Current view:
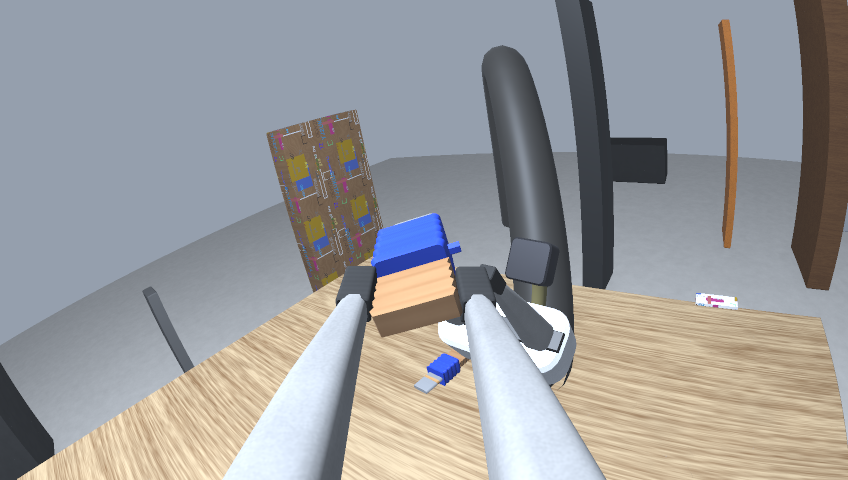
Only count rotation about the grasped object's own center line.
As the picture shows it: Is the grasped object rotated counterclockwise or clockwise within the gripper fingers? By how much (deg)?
Counterclockwise, 18°
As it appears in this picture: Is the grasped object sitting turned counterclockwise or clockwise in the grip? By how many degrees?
Counterclockwise, 18°
